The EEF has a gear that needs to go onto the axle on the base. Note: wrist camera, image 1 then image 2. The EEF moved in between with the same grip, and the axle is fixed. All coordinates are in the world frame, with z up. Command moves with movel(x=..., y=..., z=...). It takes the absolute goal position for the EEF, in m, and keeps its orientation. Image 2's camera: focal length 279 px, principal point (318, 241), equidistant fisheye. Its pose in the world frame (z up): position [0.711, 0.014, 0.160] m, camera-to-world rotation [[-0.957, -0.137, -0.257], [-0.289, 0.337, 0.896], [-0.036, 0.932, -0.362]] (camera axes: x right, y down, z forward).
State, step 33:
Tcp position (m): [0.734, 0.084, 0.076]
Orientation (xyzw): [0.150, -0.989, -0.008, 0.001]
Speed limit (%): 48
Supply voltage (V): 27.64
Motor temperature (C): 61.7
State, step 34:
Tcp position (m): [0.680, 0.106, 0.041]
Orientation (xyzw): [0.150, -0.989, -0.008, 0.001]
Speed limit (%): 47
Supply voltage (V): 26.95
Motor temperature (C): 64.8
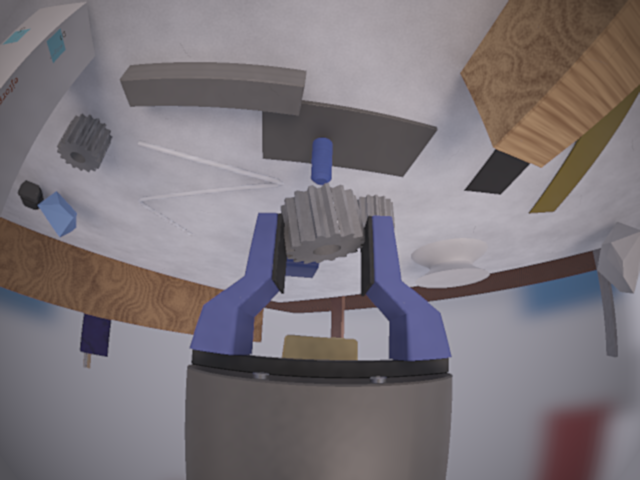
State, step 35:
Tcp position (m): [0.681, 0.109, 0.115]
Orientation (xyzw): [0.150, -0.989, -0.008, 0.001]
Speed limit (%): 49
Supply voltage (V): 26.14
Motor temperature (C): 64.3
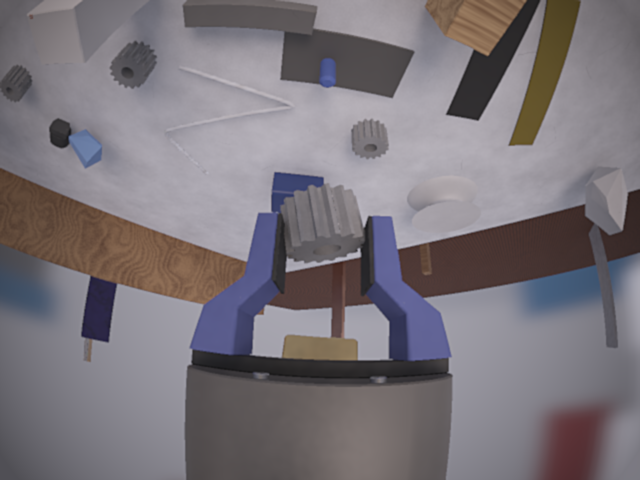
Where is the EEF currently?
[0.681, 0.109, 0.115]

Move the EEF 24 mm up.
movel(x=0.681, y=0.109, z=0.139)

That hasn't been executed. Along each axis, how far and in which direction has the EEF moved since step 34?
[0.001, 0.003, 0.074]
